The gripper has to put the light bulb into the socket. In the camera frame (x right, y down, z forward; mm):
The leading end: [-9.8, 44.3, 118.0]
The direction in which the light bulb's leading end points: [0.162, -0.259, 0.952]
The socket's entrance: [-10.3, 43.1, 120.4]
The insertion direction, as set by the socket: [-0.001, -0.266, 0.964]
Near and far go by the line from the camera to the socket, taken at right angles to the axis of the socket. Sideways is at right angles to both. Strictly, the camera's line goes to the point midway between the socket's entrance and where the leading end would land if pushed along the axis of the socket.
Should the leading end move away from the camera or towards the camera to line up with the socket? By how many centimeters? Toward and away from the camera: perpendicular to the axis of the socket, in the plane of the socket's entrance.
towards, 0.1 cm
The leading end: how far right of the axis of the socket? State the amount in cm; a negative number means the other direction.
0.1
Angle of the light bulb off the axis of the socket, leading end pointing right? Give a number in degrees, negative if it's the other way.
9
